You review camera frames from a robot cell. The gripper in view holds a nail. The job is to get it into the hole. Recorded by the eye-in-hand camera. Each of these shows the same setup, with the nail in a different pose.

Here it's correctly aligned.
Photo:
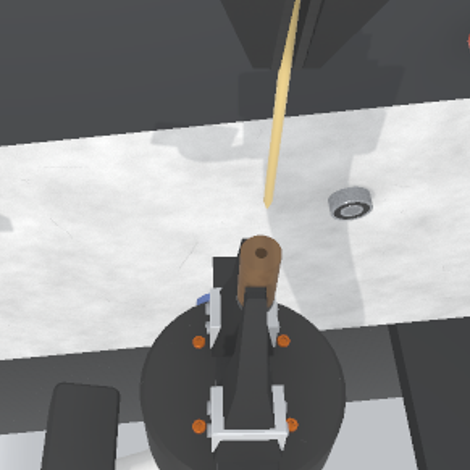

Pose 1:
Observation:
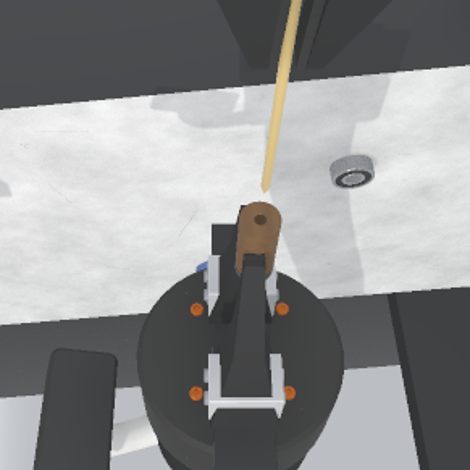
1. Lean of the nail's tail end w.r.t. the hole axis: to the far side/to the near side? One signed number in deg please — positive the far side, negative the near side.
-2.7
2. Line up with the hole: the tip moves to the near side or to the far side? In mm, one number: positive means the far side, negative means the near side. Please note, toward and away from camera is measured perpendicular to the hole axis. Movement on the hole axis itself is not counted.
0

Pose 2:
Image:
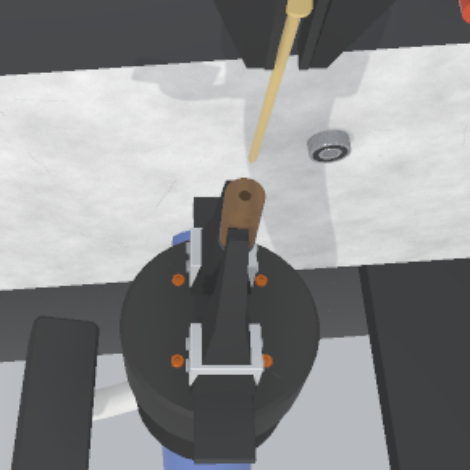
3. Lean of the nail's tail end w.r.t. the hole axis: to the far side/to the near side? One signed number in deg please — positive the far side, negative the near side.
-10.2
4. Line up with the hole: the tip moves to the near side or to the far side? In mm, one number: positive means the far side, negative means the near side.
0

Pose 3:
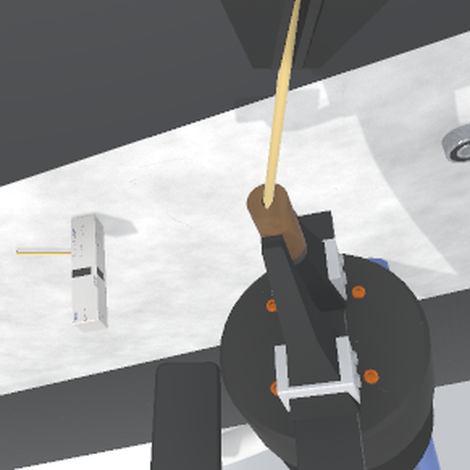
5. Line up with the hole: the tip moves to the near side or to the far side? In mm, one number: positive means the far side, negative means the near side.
9

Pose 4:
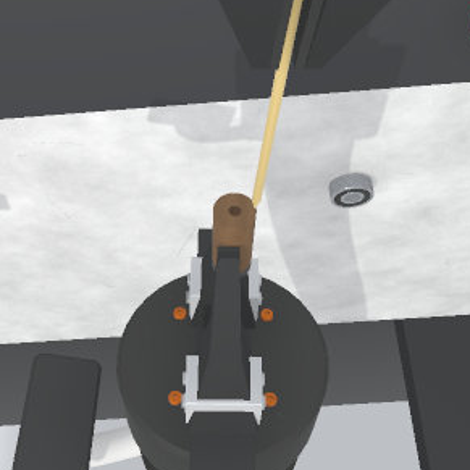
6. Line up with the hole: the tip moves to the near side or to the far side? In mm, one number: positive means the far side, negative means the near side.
5

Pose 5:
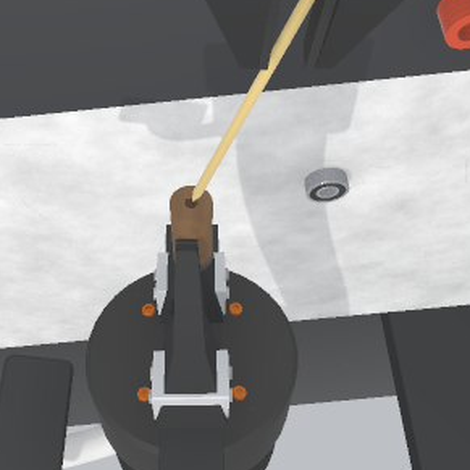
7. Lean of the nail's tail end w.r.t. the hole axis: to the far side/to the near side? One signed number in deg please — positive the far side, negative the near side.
-1.3
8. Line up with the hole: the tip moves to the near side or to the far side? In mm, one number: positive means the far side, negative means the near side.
7

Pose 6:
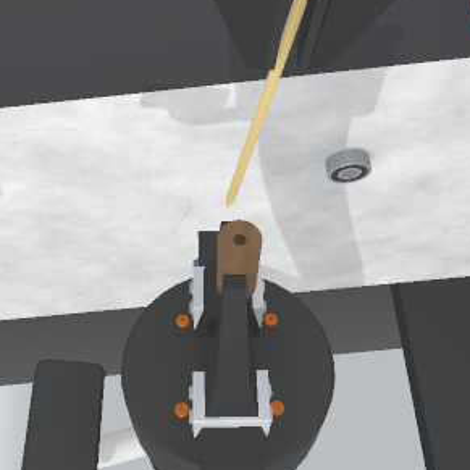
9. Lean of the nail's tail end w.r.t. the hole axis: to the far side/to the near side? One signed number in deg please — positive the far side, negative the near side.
5.0
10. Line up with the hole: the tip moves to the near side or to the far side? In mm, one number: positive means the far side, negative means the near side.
-4

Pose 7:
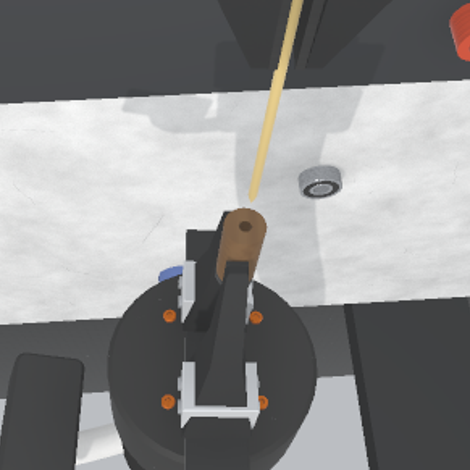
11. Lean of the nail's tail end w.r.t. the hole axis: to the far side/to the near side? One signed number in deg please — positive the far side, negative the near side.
0.0
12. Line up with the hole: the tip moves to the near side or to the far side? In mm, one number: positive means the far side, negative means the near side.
0
